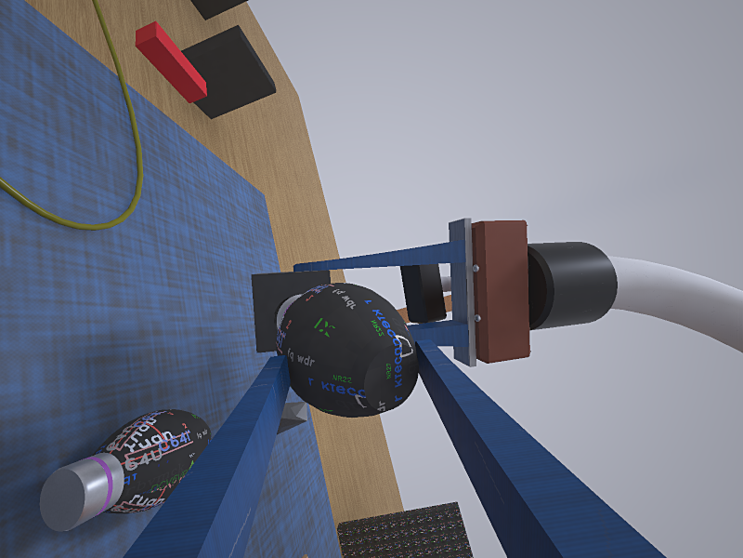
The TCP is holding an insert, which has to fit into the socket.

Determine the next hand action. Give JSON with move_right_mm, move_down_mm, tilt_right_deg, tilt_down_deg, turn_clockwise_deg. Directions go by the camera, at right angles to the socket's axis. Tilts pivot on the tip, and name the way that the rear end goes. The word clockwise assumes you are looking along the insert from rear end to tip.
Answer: {"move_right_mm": -1.1, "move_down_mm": 2.8, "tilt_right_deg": -19, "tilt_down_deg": -5, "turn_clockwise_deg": 0}
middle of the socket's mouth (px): (297, 318)
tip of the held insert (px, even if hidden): (299, 317)
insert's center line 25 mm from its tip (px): (320, 330)
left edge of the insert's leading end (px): (277, 320)
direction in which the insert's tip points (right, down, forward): [-0.53, -0.13, 0.84]
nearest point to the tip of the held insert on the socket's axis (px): (297, 323)
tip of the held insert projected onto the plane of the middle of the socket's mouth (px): (299, 313)
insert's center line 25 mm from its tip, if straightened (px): (301, 326)
